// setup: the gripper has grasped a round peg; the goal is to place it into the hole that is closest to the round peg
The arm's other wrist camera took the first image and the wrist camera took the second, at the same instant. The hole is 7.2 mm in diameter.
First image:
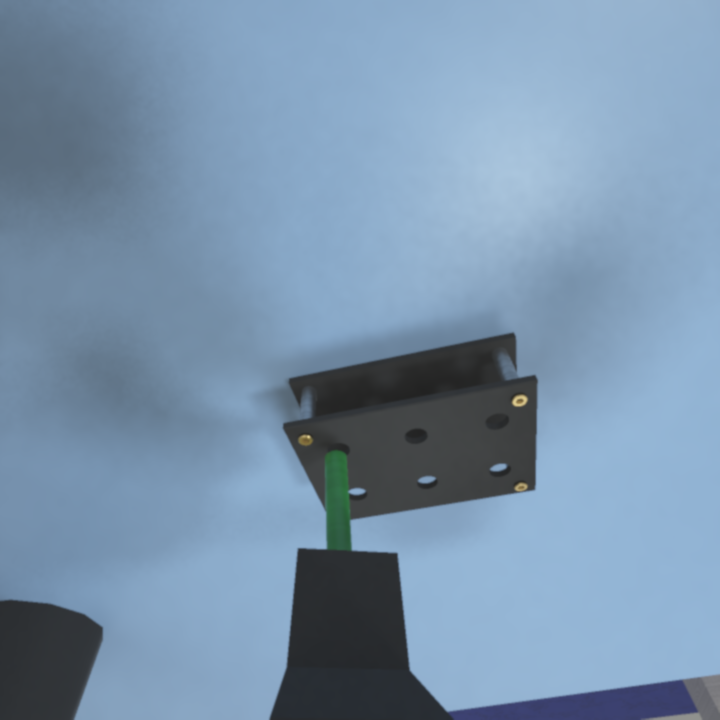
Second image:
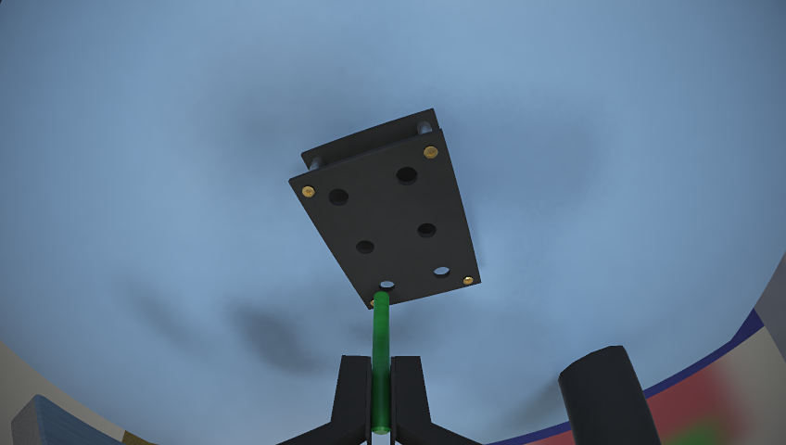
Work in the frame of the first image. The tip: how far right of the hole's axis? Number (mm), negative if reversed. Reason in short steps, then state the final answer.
Tip at [335, 455], hole at [338, 450]
Gap along the axis ≈ 3.7 mm
Pushed straight in, it lands at [335, 445]
Its miss has a component of 3.0 px left
Scale that way ≈ 3.21 px/mm
Offset = 3.0 / 3.21 = 0.9 mm
Answer: -0.9
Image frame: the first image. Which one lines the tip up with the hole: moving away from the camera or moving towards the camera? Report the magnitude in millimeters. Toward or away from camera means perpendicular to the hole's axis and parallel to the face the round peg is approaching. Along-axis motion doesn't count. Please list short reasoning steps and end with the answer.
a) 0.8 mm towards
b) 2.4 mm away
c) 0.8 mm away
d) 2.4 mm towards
The first image: tip at [335, 455], hole at [338, 450]
The second image: tip at [381, 294], hole at [386, 286]
Let g be the gap along the axis, d the offset away from the first image's camera, and s the offset to the right in the first image
s ≈ -0.9 mm
In the first image it looks 1.4 mm out along the axis: 0.77 g + 0.64 d = 1.4
In the second image it looks -2.3 mm across the axis (right is positive): 1.0 d - 0.07 s = -2.3
Solving: g = 3.8 mm, d = -2.4 mm
Answer: b
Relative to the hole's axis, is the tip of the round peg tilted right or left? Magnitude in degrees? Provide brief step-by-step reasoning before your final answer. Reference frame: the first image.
Tip at [335, 455]
20 mm back along its center line: [337, 514]
If it were straight, that would be at [335, 514]
The difference has a component of 2.8 px right
At about 3.72 px/mm, that's 2.8 / 3.72 = 0.8 mm
Its back end leans asin(0.8 / 20) = 2° that way, so its tip points left
Answer: left, 2 degrees
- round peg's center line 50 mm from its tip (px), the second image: [380, 403]
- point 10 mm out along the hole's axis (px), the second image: [386, 304]
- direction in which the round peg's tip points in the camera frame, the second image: [-0.02, -0.59, 0.81]
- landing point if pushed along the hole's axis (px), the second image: [381, 288]
